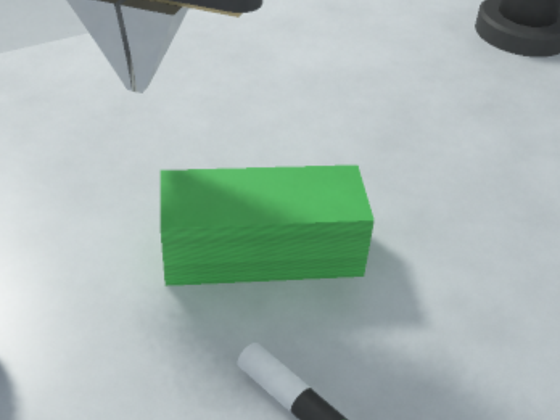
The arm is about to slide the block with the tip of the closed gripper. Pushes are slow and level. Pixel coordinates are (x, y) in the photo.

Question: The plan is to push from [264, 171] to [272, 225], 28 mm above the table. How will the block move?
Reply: It slides, and turns clockwise by about 25° (seen from above).
